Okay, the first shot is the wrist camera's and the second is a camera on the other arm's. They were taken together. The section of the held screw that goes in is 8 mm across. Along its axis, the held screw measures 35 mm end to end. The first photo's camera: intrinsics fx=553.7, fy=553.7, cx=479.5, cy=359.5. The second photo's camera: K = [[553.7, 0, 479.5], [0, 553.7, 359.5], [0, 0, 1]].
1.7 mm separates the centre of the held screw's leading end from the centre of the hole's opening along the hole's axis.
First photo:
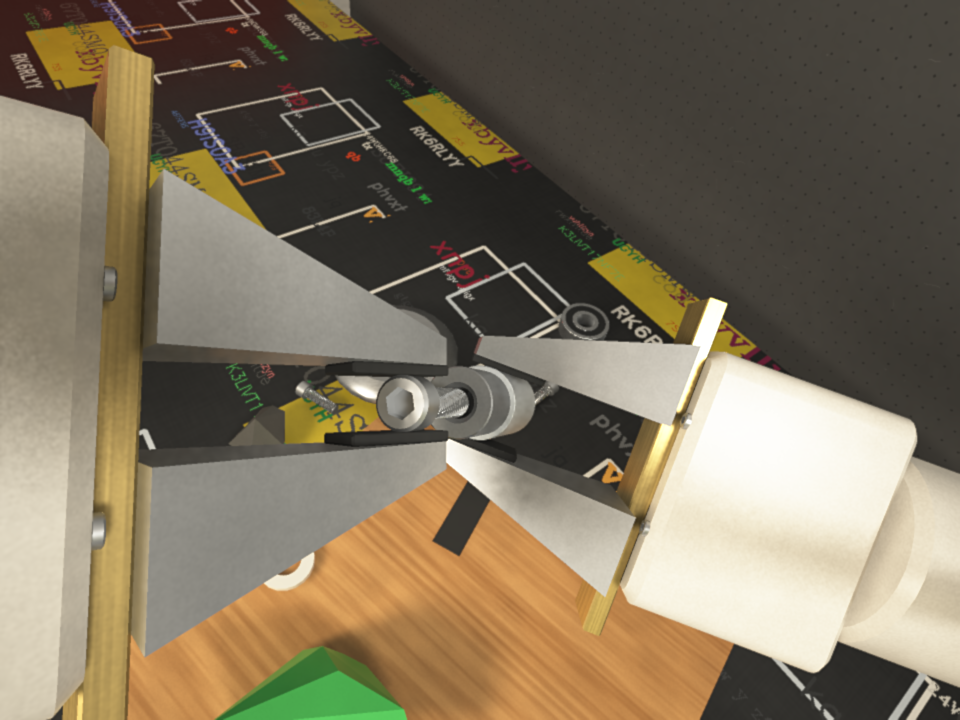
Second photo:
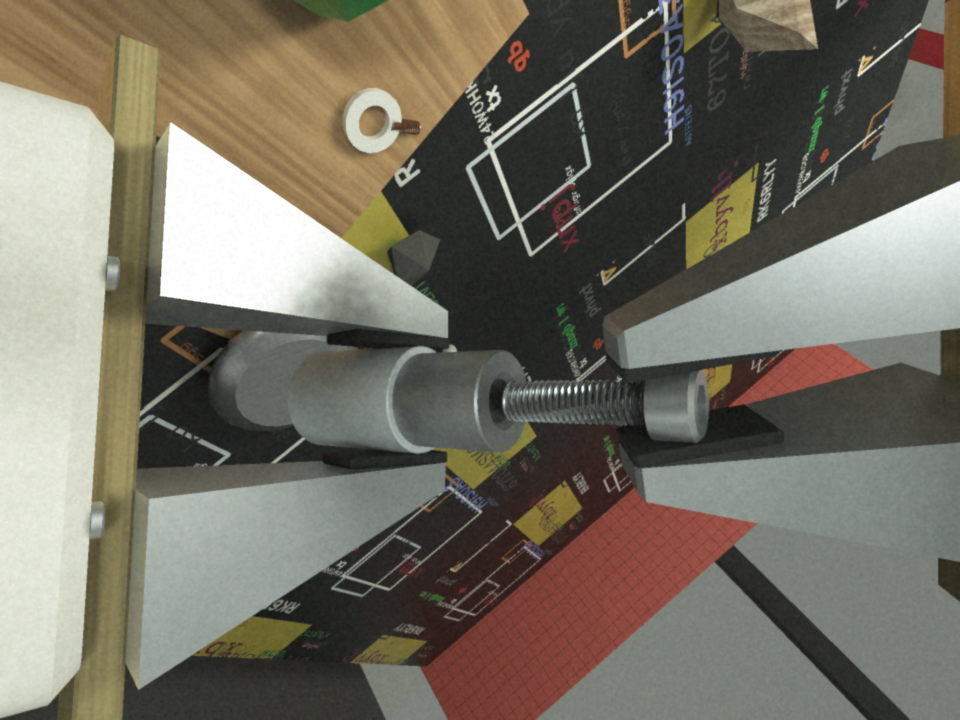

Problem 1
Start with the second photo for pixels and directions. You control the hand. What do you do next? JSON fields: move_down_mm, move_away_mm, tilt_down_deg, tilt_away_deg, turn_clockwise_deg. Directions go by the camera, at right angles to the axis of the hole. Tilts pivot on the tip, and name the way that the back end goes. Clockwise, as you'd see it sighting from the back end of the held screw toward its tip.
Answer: {"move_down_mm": 0.0, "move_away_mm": 0.1, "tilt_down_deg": 0, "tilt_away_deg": 0, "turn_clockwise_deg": 0}
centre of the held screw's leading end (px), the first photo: (455, 402)
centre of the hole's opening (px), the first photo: (457, 402)
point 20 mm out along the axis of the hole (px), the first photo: (430, 402)
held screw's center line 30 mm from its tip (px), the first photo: (410, 403)
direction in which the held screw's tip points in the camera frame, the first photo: [0.29, 0.07, 0.95]
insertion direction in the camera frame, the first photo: [0.29, 0.07, 0.95]
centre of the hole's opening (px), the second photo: (504, 400)
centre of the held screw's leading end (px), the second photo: (511, 401)
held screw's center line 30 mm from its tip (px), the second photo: (668, 403)
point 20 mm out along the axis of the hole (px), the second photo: (601, 402)
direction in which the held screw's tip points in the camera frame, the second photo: [-0.83, 0.03, 0.55]
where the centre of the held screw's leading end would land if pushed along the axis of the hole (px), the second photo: (504, 400)
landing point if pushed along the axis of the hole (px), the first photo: (457, 402)
